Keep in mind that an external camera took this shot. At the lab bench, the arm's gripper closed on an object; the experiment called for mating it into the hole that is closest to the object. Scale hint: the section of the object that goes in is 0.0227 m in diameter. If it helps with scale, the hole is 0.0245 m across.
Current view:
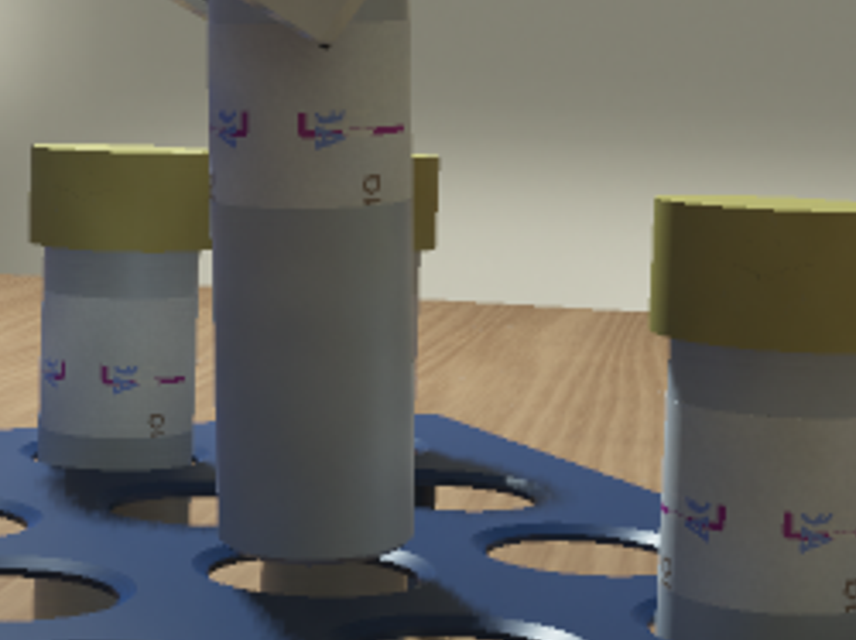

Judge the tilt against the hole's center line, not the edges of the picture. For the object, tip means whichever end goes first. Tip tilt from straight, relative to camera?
3° away from the camera.
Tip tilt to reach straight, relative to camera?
3° toward the camera.
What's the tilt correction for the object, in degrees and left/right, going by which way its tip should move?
3° left
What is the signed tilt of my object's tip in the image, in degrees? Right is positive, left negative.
3°
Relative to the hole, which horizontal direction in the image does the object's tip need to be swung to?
Left
